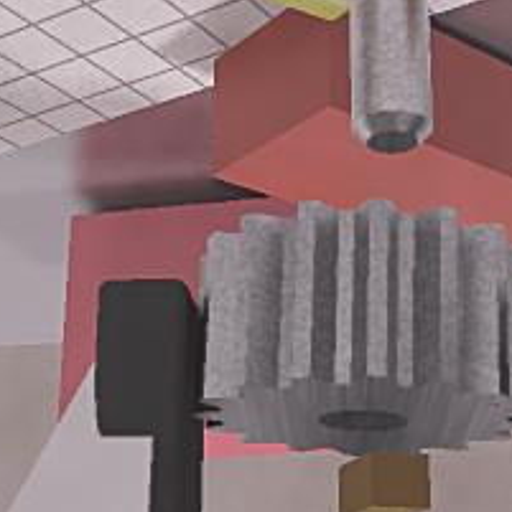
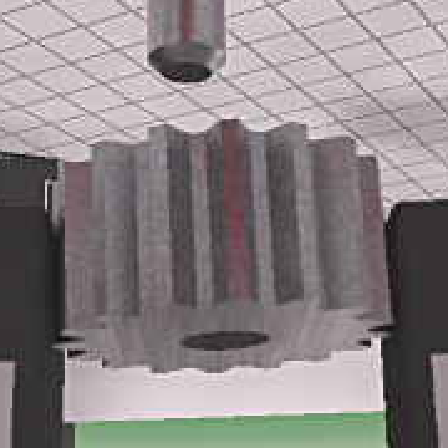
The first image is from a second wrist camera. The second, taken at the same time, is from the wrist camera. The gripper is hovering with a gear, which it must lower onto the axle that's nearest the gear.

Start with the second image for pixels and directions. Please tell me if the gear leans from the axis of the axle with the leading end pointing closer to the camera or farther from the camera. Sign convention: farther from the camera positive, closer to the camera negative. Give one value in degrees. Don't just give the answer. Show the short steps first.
If it were straight, the gear would be seen about 70° from end-on
It's seen about 70° from end-on
Its back end leans 70 - 70 = 0°
Final answer: 0

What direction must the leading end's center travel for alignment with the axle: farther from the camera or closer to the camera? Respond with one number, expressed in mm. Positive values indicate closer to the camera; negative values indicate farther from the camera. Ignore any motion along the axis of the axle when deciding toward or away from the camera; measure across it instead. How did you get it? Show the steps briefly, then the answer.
The second image: leading end at [216, 183], axle at [187, 73]
The first image: leading end at [366, 265], axle at [392, 142]
Let g be the gap along the axis, d the offset away from the second image's camera, and s the offset to the right in the second image
s ≈ 2.8 mm
In the second image it looks 10.4 mm out along the axis: 0.9 g + 0.43 d - 0.01 s = 10.4
In the first image it looks 11.5 mm out along the axis: 0.89 g - 0.45 d - 0.02 s = 11.5
Solving: g = 12.3 mm, d = -1.4 mm
Final answer: -1.4

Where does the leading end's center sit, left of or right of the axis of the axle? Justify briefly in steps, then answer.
Leading end at [216, 183], axle at [187, 73]
Gap along the axis ≈ 12.2 mm
Pushed straight on, it lands at [215, 66]
Its miss has a component of 28.0 px right
Scale that way ≈ 10.16 px/mm
Offset = 28.0 / 10.16 = 2.8 mm
Final answer: Right

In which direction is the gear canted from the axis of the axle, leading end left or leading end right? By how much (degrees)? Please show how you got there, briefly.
Leading end at [216, 183]
10 mm back along its center line: [222, 285]
If it were straight, that would be at [218, 285]
The difference has a component of 3.7 px right
At about 10.82 px/mm, that's 3.7 / 10.82 = 0.3 mm
Its back end leans asin(0.3 / 10) = 2° that way, so its leading end points left
Final answer: Left, 2 degrees

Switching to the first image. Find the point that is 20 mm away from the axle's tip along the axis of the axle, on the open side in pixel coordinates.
[397, 338]

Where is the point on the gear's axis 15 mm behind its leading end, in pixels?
[363, 418]

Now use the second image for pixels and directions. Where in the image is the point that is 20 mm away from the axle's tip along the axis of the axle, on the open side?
[188, 267]

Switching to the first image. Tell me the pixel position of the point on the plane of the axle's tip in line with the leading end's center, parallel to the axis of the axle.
[363, 149]
